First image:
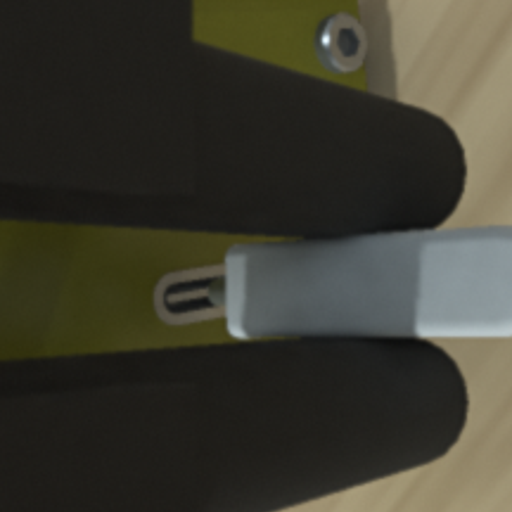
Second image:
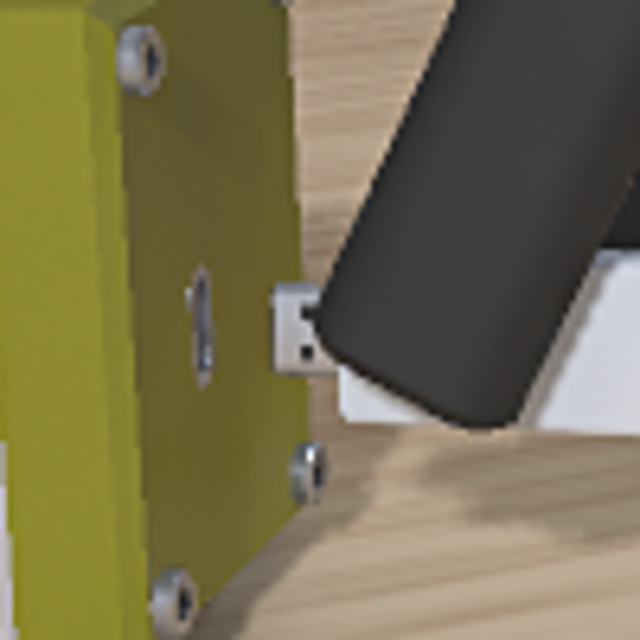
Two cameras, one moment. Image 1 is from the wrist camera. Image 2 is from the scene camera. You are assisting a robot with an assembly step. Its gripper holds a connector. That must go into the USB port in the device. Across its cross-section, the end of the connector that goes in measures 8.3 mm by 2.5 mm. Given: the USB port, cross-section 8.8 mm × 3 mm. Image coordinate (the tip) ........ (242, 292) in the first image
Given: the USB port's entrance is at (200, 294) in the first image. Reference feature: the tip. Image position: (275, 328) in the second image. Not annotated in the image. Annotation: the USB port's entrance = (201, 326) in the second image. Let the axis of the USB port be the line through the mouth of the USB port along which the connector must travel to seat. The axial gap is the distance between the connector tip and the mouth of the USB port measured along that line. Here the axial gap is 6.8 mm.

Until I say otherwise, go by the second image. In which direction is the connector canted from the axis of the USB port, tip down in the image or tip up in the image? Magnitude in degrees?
down, 0.4°
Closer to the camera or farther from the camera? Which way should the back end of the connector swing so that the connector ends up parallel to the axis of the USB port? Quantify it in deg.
closer, 1.2°
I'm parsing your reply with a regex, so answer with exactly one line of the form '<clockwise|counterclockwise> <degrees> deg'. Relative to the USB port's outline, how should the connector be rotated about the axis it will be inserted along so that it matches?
counterclockwise 7.7 deg
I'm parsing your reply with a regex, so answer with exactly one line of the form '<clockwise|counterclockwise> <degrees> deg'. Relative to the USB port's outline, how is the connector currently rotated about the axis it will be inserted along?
clockwise 7.7 deg
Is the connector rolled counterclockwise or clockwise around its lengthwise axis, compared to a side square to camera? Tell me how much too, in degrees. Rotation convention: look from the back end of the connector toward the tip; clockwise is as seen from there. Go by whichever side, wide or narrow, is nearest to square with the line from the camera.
Unclear from this view: somewhere between 18.0° clockwise and 14.0° counterclockwise. I'd look again from closer, or from another side.
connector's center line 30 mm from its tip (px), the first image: (467, 283)
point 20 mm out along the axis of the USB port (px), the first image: (333, 294)
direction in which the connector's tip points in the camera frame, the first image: [-0.70, 0.02, 0.71]
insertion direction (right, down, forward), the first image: [-0.70, 0.00, 0.71]
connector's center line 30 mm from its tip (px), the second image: (610, 342)
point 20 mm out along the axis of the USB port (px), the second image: (418, 337)
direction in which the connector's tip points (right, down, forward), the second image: [-0.94, -0.02, 0.35]
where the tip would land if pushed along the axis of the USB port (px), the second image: (202, 325)
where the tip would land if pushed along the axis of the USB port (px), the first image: (199, 292)
